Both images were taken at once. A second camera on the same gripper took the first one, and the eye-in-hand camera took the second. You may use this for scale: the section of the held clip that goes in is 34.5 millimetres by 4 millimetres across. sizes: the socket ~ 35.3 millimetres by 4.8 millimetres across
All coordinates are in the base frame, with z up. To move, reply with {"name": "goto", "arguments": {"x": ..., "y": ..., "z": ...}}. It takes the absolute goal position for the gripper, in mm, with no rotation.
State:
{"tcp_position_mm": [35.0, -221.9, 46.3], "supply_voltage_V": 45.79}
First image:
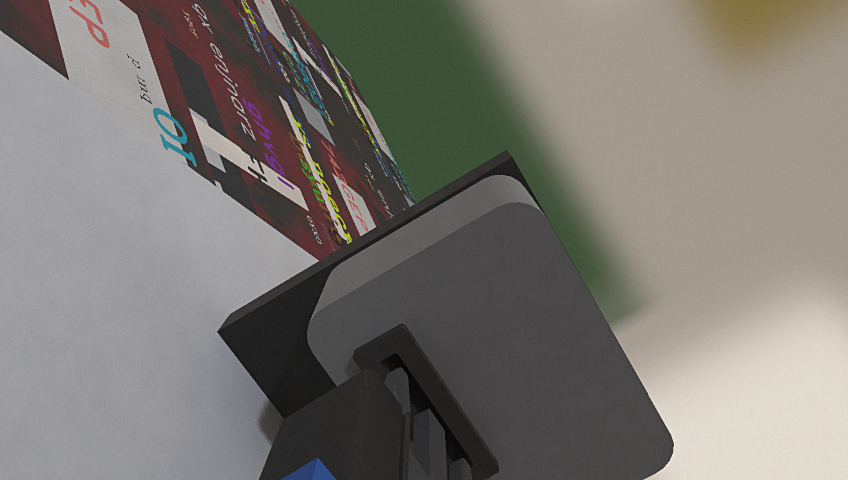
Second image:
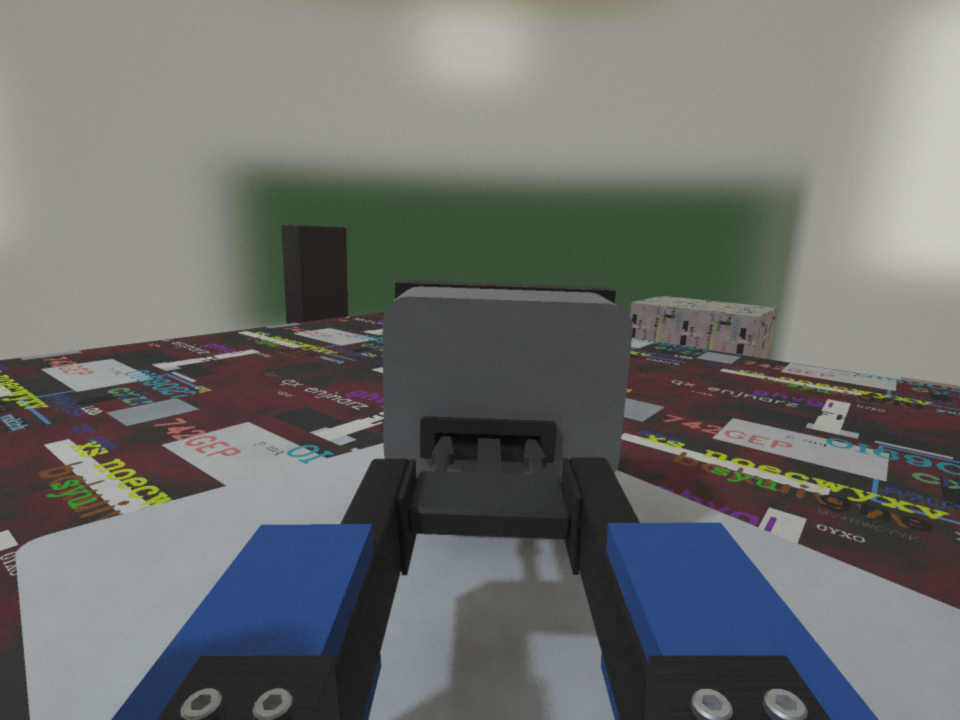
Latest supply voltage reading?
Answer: 45.79 V
